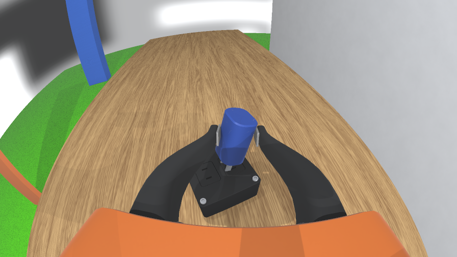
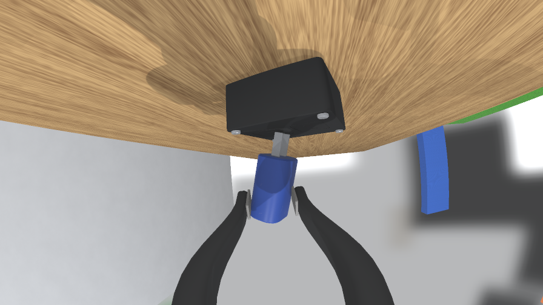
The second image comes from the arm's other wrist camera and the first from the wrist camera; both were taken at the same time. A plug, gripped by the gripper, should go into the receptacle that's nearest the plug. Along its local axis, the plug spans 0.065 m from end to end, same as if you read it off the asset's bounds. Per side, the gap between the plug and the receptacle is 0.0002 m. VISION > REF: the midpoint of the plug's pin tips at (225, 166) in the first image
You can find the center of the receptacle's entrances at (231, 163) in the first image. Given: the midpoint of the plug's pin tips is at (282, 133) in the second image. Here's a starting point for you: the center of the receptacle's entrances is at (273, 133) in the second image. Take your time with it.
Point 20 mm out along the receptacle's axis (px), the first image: (231, 152)
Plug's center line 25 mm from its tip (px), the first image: (230, 149)
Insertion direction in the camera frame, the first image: [0.01, 0.74, 0.67]
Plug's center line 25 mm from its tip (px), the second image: (277, 165)
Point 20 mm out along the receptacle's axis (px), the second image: (276, 159)
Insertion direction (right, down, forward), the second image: [-0.08, -0.99, 0.09]
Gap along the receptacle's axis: 1.2 mm
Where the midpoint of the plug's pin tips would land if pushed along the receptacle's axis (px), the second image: (282, 131)
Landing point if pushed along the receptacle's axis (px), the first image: (225, 167)
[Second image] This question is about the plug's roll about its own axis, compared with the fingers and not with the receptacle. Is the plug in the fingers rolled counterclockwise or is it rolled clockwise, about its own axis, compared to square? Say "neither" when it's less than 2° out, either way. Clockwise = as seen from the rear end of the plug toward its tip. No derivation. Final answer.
Counterclockwise
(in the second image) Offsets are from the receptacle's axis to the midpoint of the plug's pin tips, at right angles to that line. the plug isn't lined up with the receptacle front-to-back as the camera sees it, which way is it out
forward, toward the camera
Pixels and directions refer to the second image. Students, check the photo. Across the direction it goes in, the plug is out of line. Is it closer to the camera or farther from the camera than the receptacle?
Closer
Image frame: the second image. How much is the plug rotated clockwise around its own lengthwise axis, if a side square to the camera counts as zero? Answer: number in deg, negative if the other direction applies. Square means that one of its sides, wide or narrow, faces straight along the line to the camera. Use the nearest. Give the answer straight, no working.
-23
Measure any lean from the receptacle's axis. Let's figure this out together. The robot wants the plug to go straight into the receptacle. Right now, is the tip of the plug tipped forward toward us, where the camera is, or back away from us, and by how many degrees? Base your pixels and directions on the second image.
Forward toward us, 9 degrees.
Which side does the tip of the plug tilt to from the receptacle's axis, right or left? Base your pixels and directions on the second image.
Right
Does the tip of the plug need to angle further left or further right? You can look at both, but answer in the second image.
Further left
